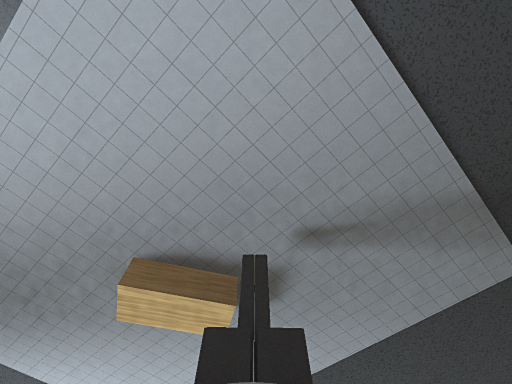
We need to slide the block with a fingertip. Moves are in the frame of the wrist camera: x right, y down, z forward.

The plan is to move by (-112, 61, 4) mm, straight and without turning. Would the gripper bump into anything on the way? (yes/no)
no
